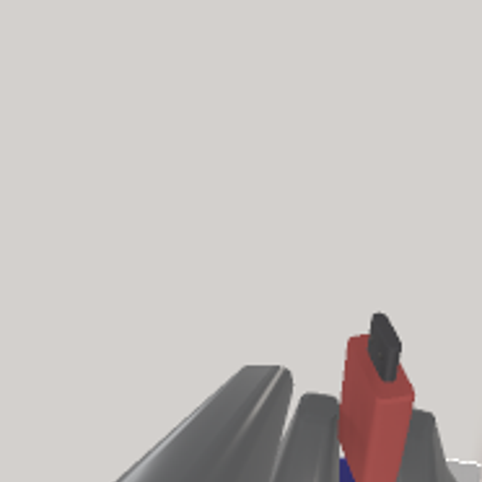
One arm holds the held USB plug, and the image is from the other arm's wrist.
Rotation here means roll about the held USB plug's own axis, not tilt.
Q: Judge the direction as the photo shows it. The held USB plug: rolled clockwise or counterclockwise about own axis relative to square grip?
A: Counterclockwise
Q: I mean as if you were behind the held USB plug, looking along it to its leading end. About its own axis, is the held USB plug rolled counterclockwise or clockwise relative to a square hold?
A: Clockwise
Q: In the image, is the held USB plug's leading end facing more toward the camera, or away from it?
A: Toward
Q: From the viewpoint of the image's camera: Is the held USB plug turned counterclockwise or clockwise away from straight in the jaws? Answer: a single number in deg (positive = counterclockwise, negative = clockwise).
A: 26.8
